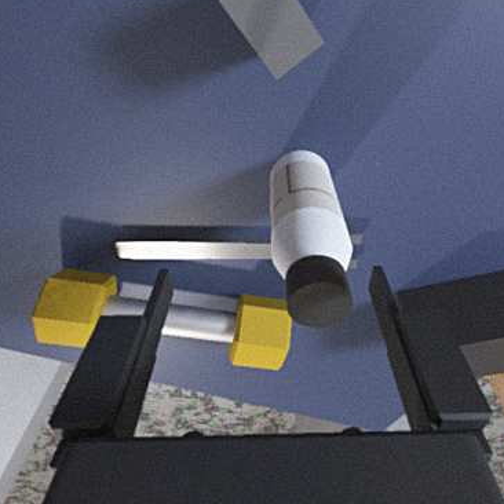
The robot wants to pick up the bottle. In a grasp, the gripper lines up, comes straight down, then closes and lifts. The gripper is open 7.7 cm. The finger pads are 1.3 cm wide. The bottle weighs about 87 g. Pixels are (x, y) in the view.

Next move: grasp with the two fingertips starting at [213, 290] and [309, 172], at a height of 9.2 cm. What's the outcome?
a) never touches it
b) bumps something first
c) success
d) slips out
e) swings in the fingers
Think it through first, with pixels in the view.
Way in: clear.
Between the pads: nothing. They close 1.3 cm to the side of it.
Answer: a
